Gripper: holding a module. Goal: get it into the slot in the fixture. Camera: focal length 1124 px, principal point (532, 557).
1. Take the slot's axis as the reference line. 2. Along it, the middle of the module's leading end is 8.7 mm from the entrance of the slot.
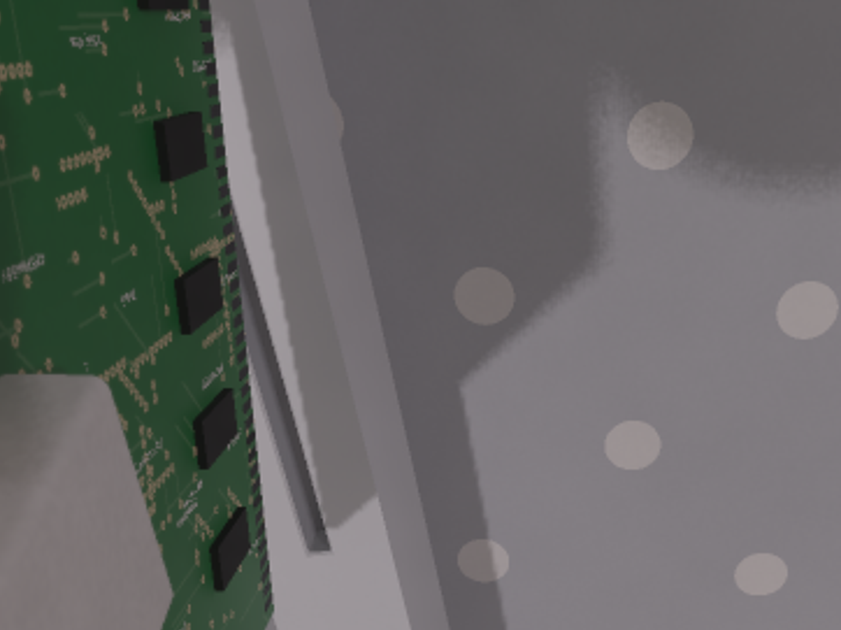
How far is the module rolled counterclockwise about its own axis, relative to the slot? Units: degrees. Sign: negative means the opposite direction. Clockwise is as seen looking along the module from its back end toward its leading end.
-8
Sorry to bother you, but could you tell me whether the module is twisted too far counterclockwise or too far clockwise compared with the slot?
Clockwise
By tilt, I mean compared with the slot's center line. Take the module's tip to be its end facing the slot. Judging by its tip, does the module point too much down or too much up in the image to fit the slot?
down
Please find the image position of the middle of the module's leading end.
(234, 299)
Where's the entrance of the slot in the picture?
(237, 271)
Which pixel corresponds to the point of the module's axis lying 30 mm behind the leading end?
(141, 377)
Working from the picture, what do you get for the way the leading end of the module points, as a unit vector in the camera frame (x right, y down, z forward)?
[0.04, -0.44, 0.90]
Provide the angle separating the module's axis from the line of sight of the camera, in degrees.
21°
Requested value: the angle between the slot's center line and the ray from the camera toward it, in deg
26°
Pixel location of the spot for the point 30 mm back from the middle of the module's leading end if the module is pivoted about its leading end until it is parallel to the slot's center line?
(148, 423)
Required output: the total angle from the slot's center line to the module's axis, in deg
8°
